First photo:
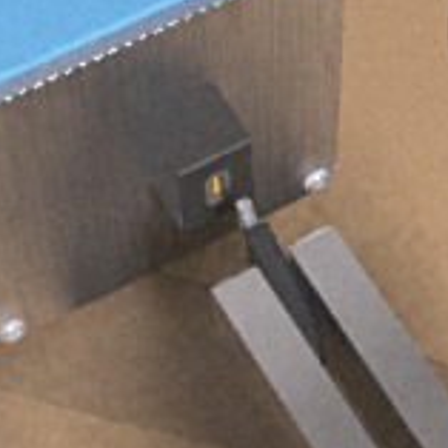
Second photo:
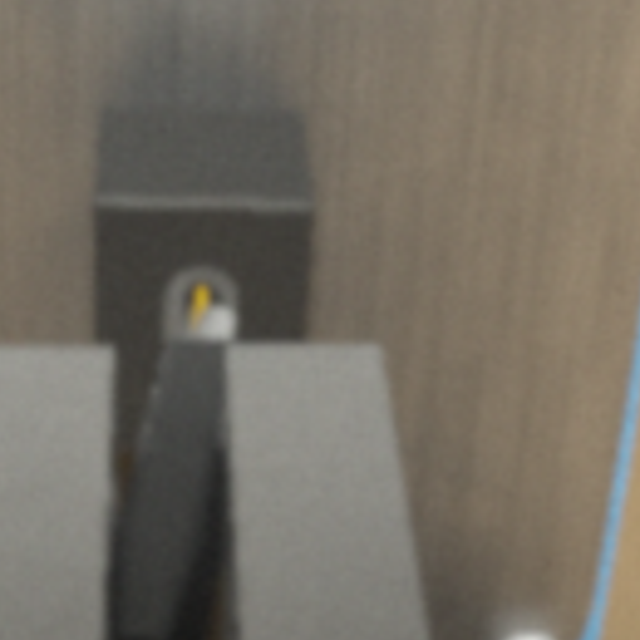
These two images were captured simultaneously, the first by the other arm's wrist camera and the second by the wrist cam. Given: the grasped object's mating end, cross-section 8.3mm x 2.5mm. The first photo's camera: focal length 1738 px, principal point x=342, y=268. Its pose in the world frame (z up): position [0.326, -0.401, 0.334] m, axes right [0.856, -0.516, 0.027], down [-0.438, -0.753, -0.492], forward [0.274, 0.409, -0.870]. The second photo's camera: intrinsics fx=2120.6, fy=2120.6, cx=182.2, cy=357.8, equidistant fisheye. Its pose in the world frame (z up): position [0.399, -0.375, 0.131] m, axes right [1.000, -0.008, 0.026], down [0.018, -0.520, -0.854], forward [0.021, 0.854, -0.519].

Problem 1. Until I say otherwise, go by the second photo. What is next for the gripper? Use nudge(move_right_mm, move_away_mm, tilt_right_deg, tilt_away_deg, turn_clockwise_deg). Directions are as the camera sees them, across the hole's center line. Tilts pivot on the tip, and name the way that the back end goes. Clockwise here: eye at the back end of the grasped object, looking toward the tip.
nudge(-1.1, 3.0, 8, 0, 2)
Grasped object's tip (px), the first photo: x=243, y=209
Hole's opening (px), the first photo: x=218, y=187
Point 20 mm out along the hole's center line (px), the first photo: x=270, y=266
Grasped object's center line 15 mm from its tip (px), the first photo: x=273, y=274
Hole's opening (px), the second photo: x=200, y=332
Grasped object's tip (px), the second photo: x=216, y=356
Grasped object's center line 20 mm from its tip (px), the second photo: x=178, y=523
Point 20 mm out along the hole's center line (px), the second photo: x=204, y=488
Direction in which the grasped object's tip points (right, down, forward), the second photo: [0.13, -0.51, 0.85]
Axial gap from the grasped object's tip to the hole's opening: 8 mm
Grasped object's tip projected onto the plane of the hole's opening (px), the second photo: x=213, y=297
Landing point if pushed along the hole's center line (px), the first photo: x=221, y=177
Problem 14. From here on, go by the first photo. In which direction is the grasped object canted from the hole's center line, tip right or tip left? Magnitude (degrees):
7.7° right
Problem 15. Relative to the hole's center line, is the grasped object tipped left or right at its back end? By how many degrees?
7.7° left
